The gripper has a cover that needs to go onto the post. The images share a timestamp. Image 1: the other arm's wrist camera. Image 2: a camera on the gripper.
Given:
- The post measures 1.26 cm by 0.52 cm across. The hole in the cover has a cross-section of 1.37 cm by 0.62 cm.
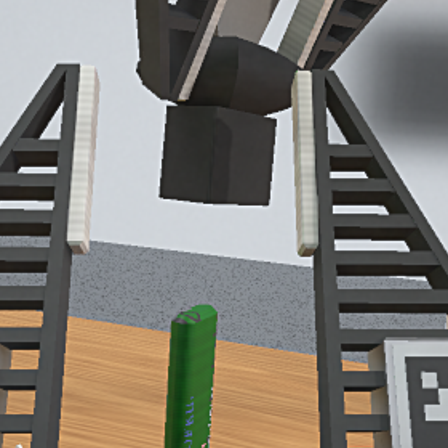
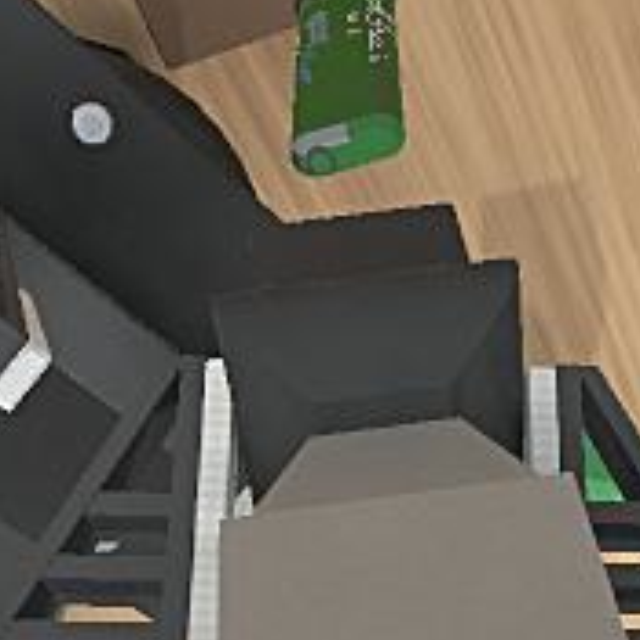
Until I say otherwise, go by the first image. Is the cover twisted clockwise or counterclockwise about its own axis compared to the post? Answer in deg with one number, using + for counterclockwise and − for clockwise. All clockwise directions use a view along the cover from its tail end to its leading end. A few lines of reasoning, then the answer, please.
Across its leading end, its midline runs from (190, 199) to (241, 205)
Matched to the post, that would run from (187, 199) to (244, 205)
So it's rolled about 11° clockwise
So: -11
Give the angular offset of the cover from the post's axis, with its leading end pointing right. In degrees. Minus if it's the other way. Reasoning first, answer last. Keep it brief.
Leading end at (215, 202)
30 mm back along its center line: (230, 39)
If it were straight, that would be at (225, 37)
The difference has a component of 4.7 px right
At about 5.46 px/mm, that's 4.7 / 5.46 = 0.9 mm
Its tail end leans asin(0.9 / 30) = 2° that way, so its leading end points left
So: -2
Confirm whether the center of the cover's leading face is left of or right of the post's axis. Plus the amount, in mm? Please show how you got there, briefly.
Leading end at (215, 202), post at (195, 309)
Gap along the axis ≈ 20.5 mm
Pushed straight on, it lands at (209, 312)
Its miss has a component of 13.7 px right
Scale that way ≈ 5.37 px/mm
Offset = 13.7 / 5.37 = 2.6 mm
So: Right, 2.6 mm
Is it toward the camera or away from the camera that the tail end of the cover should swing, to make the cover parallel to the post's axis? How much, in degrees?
Toward, 4°
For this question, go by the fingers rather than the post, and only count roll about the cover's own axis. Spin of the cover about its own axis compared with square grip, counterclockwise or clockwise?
Counterclockwise
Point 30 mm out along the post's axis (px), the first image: (204, 149)
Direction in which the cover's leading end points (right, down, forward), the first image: [-0.09, 1.00, -0.01]
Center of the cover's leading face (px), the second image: (359, 269)
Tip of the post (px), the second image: (347, 150)
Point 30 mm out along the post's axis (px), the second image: (349, 296)
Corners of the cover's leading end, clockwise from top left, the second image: (249, 225), (454, 200), (462, 310), (269, 334)
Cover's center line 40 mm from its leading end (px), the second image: (400, 529)
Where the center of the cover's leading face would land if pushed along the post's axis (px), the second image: (357, 173)
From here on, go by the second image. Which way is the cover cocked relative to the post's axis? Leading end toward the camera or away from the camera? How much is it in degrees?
Away, 1°
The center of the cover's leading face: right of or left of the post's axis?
Right
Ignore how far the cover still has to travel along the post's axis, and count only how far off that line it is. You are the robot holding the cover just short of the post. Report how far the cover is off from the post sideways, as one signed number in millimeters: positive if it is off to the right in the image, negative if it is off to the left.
+0.9 mm
